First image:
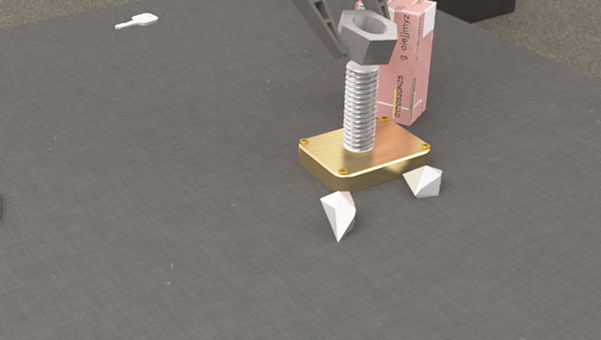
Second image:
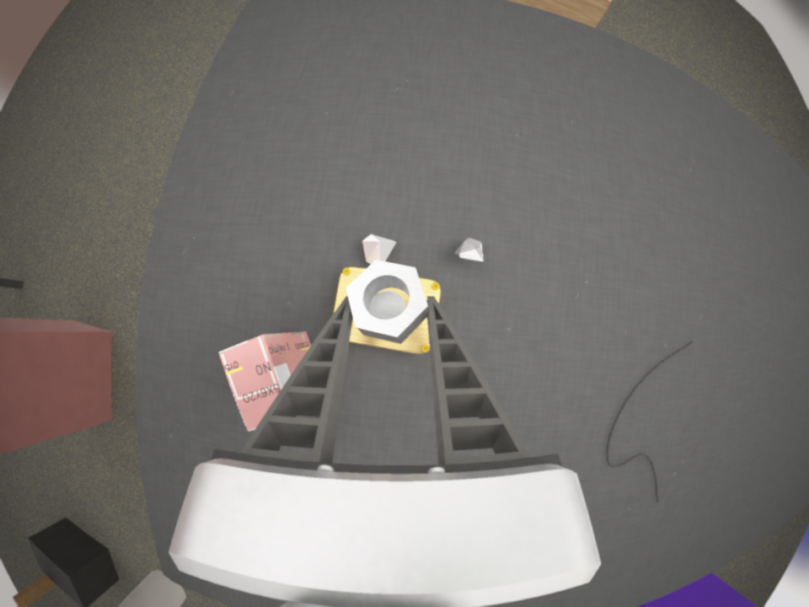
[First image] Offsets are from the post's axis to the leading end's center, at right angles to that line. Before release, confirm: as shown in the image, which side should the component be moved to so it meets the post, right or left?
Right
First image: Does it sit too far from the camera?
No.
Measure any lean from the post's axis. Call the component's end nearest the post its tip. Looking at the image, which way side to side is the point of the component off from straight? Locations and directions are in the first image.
Left
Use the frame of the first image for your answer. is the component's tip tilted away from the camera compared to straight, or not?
yes
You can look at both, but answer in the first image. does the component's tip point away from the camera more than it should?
yes
